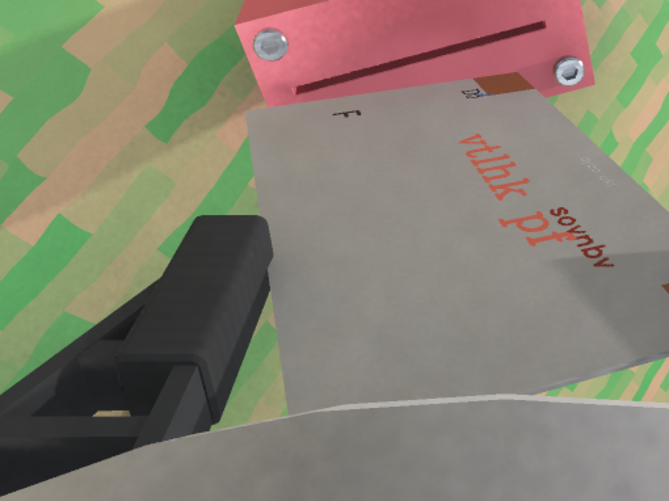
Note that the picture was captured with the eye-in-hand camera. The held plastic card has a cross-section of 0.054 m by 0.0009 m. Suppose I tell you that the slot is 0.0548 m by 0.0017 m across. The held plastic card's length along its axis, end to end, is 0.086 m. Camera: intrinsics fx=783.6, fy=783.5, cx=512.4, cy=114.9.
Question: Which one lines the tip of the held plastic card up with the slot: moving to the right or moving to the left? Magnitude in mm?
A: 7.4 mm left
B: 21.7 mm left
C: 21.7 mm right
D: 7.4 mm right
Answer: D

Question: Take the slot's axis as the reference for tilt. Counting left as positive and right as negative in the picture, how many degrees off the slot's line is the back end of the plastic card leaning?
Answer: -10.4°

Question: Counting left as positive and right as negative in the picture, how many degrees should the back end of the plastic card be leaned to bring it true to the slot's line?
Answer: 10.4°

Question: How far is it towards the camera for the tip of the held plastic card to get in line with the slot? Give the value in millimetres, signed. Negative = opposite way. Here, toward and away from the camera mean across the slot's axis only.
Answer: 1.0

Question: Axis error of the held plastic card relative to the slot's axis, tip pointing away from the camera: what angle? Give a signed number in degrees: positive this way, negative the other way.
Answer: 2.1

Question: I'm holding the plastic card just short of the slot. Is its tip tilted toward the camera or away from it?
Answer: Away from the camera.

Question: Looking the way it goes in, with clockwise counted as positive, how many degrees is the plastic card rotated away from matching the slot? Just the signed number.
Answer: +12.1
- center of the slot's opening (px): (420, 57)
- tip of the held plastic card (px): (388, 92)
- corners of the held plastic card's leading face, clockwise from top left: (252, 109), (510, 72), (510, 76), (253, 113)
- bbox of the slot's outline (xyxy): [295, 21, 542, 94]
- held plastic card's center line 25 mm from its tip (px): (419, 143)
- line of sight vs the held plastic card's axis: 23.8°
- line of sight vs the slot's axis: 22.2°
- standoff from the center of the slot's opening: 13.1 mm
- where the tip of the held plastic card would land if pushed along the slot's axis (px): (386, 66)
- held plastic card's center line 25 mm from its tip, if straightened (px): (393, 153)
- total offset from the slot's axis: 7.5 mm
